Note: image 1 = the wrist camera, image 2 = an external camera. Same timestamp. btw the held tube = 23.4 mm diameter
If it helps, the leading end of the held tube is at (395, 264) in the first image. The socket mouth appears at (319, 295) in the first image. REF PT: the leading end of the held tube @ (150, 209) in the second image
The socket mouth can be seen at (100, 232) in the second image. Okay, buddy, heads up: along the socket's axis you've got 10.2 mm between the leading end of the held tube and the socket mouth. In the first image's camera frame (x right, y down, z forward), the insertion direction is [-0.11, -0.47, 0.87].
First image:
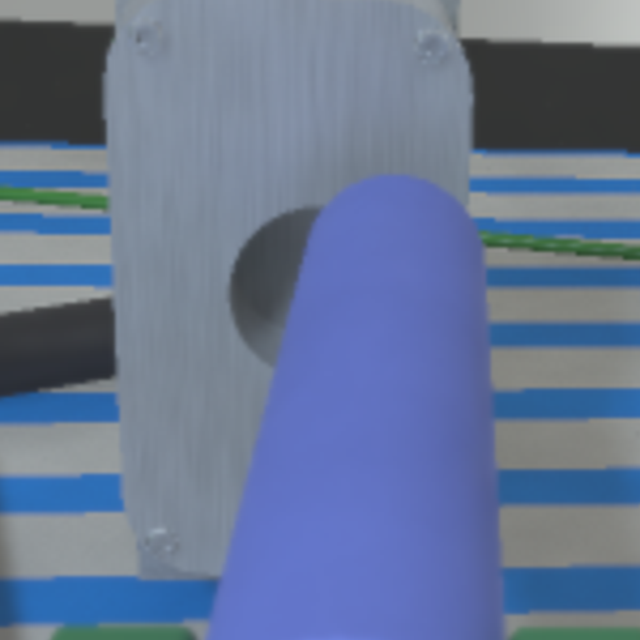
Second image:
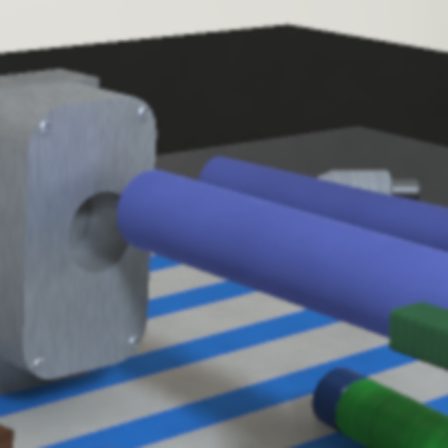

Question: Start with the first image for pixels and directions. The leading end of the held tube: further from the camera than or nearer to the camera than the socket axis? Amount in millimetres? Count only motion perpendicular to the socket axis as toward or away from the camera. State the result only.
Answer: 6.4 mm nearer

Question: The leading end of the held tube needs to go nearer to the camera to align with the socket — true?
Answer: no

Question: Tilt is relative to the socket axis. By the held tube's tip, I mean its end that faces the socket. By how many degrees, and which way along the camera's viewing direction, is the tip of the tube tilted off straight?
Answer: 2.4° away from the camera

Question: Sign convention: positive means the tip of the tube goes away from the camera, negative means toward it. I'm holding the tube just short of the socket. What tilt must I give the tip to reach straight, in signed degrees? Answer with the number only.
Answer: -2.4

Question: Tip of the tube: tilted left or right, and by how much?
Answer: Right by 4.4°

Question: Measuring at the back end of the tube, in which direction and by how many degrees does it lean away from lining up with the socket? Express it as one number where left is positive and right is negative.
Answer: +4.4°
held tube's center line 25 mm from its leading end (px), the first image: (390, 321)
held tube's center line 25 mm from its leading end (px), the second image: (204, 227)
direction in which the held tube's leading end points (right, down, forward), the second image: [-0.47, -0.21, 0.86]
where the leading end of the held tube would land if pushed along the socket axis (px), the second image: (126, 202)
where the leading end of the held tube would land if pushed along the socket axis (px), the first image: (391, 241)
